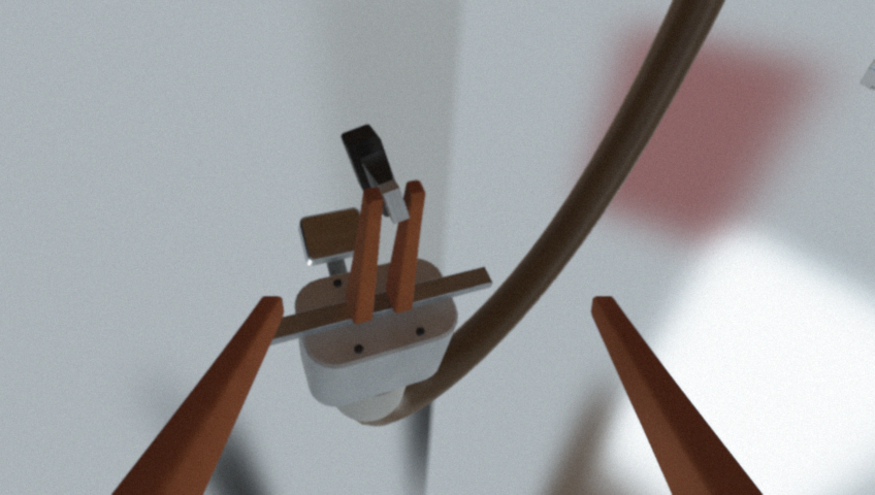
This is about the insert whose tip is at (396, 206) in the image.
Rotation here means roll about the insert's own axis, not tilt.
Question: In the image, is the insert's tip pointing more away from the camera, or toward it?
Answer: toward
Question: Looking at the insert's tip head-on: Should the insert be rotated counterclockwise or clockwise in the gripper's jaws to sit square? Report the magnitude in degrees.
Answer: clockwise, 14.2°
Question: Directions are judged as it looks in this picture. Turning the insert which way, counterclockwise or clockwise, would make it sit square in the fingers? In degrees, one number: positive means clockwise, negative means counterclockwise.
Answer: 14.2
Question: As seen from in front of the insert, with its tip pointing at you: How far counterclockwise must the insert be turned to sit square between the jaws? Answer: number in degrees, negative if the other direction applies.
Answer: -14.2
